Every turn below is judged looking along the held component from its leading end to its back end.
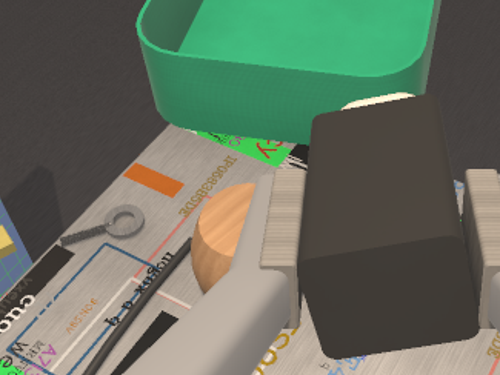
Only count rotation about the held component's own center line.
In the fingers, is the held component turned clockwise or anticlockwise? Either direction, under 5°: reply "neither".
clockwise

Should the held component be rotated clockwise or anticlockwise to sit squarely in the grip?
anticlockwise
